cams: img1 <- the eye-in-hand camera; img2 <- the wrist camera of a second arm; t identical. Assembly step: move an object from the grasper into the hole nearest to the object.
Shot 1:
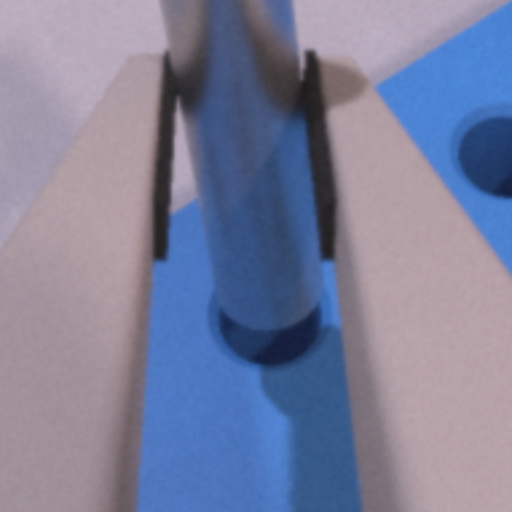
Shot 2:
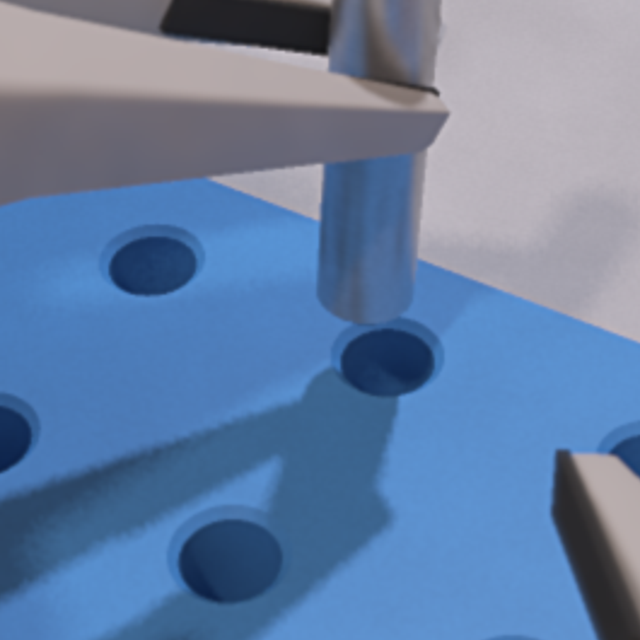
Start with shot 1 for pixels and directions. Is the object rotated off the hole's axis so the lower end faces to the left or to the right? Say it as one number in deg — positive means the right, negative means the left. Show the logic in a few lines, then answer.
Lower end at (270, 288)
30 mm back along its center line: (244, 115)
If it were straight, that would be at (255, 137)
The difference has a component of 9.0 px to the left
At about 10.08 px/mm, that's 9.0 / 10.08 = 0.9 mm
Its rear end leans asin(0.9 / 30) = 2° that way, so its lower end points to the right
Final answer: 2
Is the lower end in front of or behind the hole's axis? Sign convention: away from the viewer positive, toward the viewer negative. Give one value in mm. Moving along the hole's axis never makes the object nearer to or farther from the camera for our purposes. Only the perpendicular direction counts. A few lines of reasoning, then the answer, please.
Shot 1: lower end at (270, 288), hole at (269, 312)
Shot 2: lower end at (364, 299), hole at (387, 355)
Let g be the gap along the axis, d the offset away from shot 1's camera, and s the offset to the right in shot 1
s ≈ 0.4 mm
In shot 1 it looks 2.6 mm out along the axis: 0.47 g + 0.89 d = 2.6
In shot 2 it looks 7.1 mm out along the axis: 0.7 g + 0.36 d - 0.62 s = 7.1
Solving: g = 12.3 mm, d = -3.6 mm
Final answer: -3.6
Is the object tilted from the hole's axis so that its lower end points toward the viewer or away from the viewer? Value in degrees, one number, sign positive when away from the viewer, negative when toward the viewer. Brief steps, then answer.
If it were straight, the object would be seen about 29° from end-on
It's seen about 34° from end-on
Its rear end leans 34 - 29 = 5° away from the viewer, so its lower end points toward the viewer
Final answer: -5
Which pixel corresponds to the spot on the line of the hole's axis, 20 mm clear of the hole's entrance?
(260, 225)
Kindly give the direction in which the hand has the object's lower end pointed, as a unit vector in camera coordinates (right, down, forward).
[0.09, 0.76, 0.65]
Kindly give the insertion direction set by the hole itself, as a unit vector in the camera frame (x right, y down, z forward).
[0.05, 0.69, 0.72]
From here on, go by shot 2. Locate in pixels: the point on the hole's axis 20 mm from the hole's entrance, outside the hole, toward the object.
(386, 242)
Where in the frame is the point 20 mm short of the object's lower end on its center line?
(373, 170)
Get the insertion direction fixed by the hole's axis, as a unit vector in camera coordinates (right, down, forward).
[0.05, 0.75, 0.66]
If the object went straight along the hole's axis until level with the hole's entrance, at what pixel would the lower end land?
(365, 367)
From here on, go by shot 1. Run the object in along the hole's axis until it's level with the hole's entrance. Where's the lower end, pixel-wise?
(275, 339)
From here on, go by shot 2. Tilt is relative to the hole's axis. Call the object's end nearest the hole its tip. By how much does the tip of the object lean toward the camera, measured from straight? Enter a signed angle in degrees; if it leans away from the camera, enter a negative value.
4°
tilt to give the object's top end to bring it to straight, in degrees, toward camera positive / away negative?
+4°
